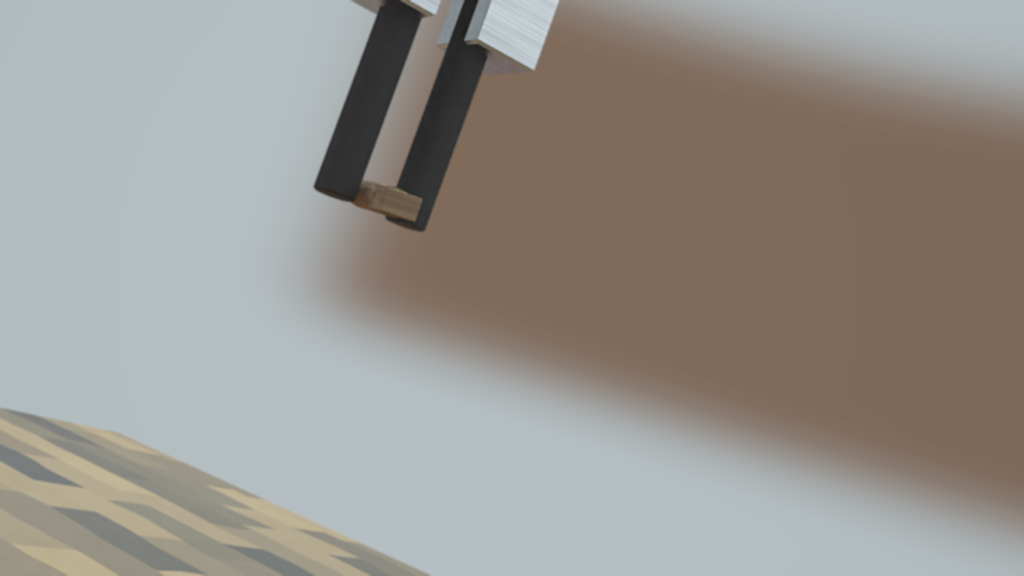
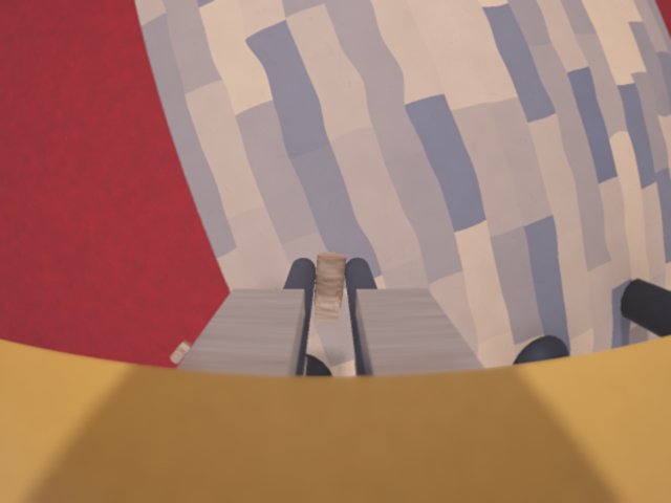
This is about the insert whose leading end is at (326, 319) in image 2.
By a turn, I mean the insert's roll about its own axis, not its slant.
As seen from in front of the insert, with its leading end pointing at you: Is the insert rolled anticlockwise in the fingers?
yes

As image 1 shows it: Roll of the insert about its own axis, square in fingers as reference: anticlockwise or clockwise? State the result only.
anticlockwise
